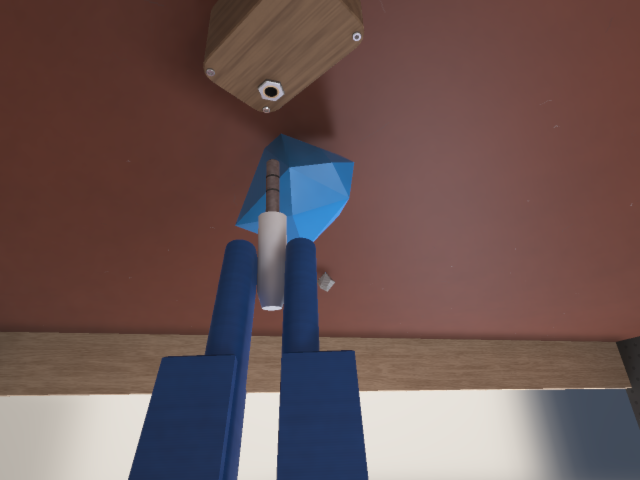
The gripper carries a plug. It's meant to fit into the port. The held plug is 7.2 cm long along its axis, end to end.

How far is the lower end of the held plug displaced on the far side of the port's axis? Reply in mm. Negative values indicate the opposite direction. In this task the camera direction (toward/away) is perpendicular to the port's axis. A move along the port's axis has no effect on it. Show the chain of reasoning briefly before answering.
Leading end at (273, 161), port at (271, 91)
Gap along the axis ≈ 42.7 mm
Pushed straight in, it lands at (274, 96)
Its miss has a component of 4.8 px further from the camera
Scale that way ≈ 1.46 px/mm
Offset = 4.8 / 1.46 = 3.3 mm
So: 3.3

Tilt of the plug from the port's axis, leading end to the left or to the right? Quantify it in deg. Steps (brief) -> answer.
Leading end at (273, 161)
50 mm back along its center line: (272, 258)
If it were straight, that would be at (270, 255)
The difference has a component of 1.9 px to the right
At about 2.32 px/mm, that's 1.9 / 2.32 = 0.8 mm
Its back end leans asin(0.8 / 50) = 1° that way, so its leading end points to the left
So: 1° left

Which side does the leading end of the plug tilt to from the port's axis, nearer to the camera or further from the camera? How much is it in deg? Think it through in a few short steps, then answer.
Leading end at (273, 161)
50 mm back along its center line: (272, 258)
If it were straight, that would be at (270, 255)
The difference has a component of 3.6 px further from the camera
At about 0.93 px/mm, that's 3.6 / 0.93 = 3.9 mm
Its back end leans asin(3.9 / 50) = 4° that way, so its leading end points nearer to the camera
So: 4° nearer

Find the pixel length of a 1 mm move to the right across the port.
1.9

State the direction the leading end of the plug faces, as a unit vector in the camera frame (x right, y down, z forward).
[-0.04, -0.93, 0.37]

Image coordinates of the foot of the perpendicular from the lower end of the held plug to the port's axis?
(268, 157)

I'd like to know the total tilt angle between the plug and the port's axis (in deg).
5
